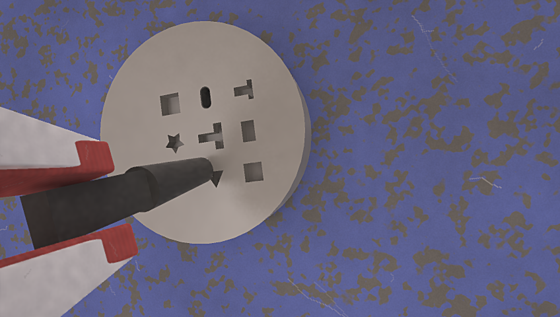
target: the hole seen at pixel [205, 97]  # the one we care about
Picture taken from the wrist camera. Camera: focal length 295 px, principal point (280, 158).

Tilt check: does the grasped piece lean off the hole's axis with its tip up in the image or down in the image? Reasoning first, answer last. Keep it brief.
Tip at (208, 168)
50 mm back along its center line: (132, 191)
If it were straight, that would be at (130, 173)
The difference has a component of 18.0 px down in the image
At about 3.43 px/mm, that's 18.0 / 3.43 = 5.2 mm
Its rear end leans asin(5.2 / 50) = 6° that way, so its tip points up in the image
Answer: Up
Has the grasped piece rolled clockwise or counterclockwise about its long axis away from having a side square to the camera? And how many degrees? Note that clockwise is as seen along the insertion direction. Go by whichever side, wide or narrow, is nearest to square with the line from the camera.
Clockwise, 5°
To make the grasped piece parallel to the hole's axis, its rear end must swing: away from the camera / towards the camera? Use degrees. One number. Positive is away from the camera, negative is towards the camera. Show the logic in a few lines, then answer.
Tip at (208, 168)
50 mm back along its center line: (132, 191)
If it were straight, that would be at (130, 173)
The difference has a component of 5.0 px towards the camera
At about 3.04 px/mm, that's 5.0 / 3.04 = 1.6 mm
Its rear end leans asin(1.6 / 50) = 2° that way, so its tip points away from the camera
Answer: 2
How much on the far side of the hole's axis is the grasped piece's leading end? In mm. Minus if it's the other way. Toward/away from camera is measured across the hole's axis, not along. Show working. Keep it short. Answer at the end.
Tip at (208, 168), hole at (205, 97)
Gap along the axis ≈ 0.6 mm
Pushed straight in, it lands at (208, 168)
Its miss has a component of 15.9 px towards the camera
Scale that way ≈ 2.02 px/mm
Offset = 15.9 / 2.02 = 7.9 mm
Answer: -7.9
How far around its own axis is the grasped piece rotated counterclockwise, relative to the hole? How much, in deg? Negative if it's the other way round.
4
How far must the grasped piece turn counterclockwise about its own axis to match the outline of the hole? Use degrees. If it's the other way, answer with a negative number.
-4
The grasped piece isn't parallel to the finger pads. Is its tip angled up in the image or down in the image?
Up
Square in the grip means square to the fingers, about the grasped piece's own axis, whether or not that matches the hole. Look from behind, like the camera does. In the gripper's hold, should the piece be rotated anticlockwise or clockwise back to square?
It should be rotated anticlockwise by 7 degrees.
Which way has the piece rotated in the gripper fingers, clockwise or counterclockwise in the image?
Clockwise
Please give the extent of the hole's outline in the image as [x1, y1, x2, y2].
[200, 87, 210, 107]
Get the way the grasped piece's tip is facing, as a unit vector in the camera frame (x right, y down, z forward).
[0.20, -0.10, 0.97]
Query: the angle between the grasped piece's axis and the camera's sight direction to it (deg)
26°
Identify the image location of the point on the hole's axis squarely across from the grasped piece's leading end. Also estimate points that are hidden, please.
(205, 97)
